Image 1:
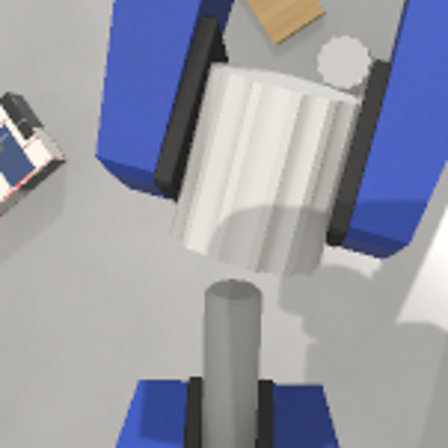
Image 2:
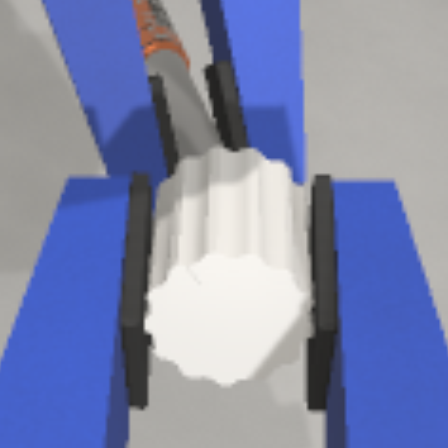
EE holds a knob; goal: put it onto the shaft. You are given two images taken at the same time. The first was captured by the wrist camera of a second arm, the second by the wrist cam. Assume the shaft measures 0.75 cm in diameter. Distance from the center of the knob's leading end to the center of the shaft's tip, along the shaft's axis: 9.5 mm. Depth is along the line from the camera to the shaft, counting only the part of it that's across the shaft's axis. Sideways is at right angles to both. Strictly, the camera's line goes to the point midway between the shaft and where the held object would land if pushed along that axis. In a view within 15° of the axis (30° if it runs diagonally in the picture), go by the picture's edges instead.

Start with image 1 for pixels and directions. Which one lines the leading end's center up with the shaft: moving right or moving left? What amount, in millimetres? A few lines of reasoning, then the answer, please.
Leading end at (244, 248), shaft at (233, 289)
Gap along the axis ≈ 9.5 mm
Pushed straight on, it lands at (242, 322)
Its miss has a component of 9.6 px right
Scale that way ≈ 8.12 px/mm
Offset = 9.6 / 8.12 = 1.2 mm
Final answer: Left, 1.2 mm
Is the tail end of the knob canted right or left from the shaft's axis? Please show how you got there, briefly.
Leading end at (244, 248)
10 mm back along its center line: (266, 165)
If it were straight, that would be at (247, 165)
The difference has a component of 19.3 px right
At about 8.9 px/mm, that's 19.3 / 8.9 = 2.2 mm
Its tail end leans asin(2.2 / 10) = 13° that way, so its leading end points left
Final answer: Right
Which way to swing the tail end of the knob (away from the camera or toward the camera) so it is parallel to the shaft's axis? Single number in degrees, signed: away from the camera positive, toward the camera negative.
-6
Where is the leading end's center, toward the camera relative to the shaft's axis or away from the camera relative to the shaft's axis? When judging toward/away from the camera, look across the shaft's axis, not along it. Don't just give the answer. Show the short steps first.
Image 1: leading end at (244, 248), shaft at (233, 289)
Image 2: leading end at (231, 211), shaft at (236, 243)
Let g be the gap along the axis, d the offset away from image 1's camera, and s the offset to the right in image 1
s ≈ 1.2 mm
In image 1 it looks 4.8 mm out along the axis: 0.91 g + 0.41 d = 4.8
In image 2 it looks -3.6 mm out along the axis: 0.5 g + 0.85 d - 0.18 s = -3.6
Solving: g = 9.6 mm, d = -9.6 mm
Final answer: Toward
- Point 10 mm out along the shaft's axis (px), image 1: (235, 215)
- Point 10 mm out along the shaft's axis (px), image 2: (253, 282)
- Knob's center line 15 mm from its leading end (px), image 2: (229, 292)
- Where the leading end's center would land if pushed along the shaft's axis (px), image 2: (215, 176)
